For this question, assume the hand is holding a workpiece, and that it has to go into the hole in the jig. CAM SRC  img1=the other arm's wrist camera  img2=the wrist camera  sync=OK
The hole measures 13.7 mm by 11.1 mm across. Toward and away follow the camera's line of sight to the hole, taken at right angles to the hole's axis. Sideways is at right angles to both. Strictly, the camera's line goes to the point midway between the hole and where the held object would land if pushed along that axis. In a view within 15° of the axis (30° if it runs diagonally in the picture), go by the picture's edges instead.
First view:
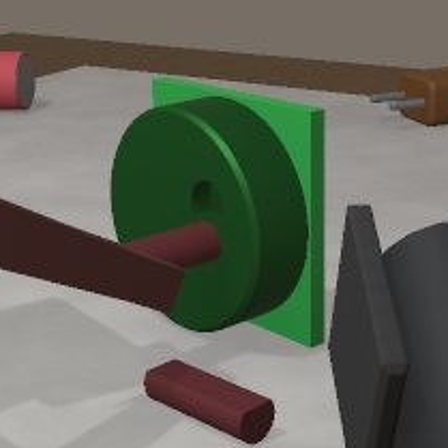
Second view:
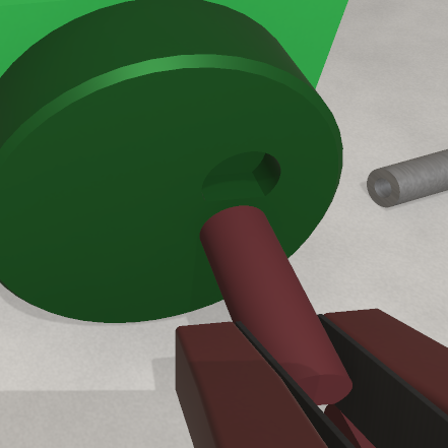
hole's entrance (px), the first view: [207, 203]
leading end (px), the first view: [206, 242]
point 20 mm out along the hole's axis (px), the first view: [151, 219]
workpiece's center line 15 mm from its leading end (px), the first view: [165, 255]
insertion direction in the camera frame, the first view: [0.79, -0.18, 0.58]
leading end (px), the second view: [232, 229]
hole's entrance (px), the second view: [240, 181]
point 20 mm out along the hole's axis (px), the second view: [285, 268]
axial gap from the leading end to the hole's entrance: 1 mm
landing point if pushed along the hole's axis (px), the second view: [230, 224]
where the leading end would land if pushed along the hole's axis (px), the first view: [209, 241]
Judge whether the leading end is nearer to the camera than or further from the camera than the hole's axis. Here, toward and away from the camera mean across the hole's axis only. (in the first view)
further
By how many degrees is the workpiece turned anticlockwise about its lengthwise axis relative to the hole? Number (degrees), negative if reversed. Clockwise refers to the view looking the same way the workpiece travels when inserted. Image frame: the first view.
0
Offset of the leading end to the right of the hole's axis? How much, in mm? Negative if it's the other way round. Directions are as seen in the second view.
-5
